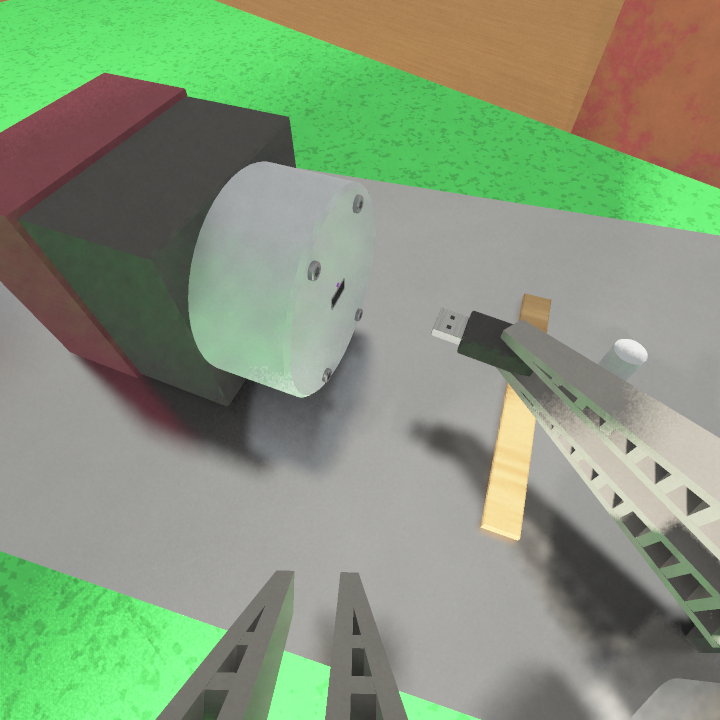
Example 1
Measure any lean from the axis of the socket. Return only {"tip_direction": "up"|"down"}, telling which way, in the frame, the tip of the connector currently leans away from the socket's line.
{"tip_direction": "up"}
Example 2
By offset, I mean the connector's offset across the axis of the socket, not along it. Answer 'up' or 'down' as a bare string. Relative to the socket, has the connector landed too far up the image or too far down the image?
up
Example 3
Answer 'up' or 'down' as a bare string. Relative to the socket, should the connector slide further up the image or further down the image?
down
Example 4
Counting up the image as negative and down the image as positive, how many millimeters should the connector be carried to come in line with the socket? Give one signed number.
+0.7 mm
